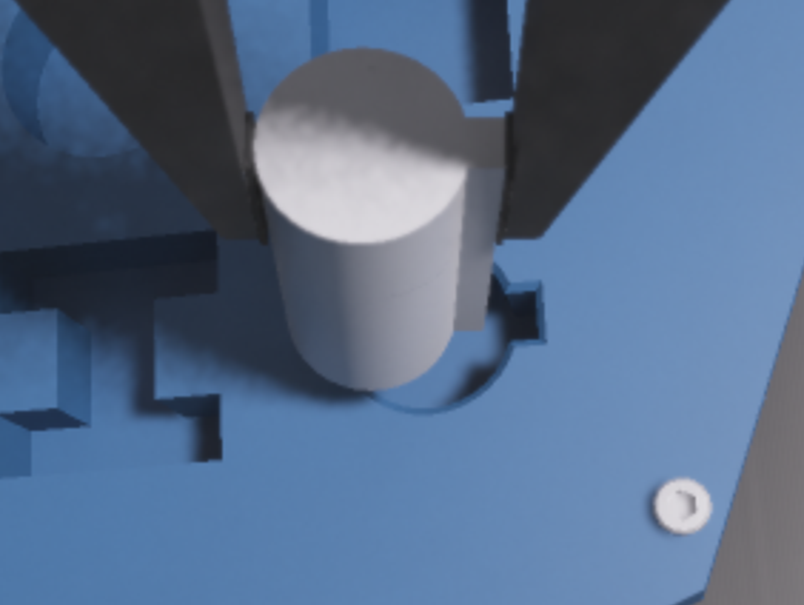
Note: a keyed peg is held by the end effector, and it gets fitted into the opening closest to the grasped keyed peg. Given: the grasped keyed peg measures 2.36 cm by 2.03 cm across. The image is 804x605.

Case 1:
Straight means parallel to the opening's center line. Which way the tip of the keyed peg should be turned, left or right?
It should be turned to the right.

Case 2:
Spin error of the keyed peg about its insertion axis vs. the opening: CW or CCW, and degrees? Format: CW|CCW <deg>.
CW 3

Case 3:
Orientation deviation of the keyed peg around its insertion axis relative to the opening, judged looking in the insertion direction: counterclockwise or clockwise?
clockwise

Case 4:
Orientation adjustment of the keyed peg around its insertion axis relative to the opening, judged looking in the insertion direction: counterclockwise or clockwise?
counterclockwise

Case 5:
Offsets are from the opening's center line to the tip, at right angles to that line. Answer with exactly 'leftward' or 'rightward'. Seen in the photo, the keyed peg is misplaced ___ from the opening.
leftward

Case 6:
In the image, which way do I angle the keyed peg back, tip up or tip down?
Tip up

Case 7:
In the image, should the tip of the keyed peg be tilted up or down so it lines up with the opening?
up

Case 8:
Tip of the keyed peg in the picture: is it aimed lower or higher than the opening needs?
lower
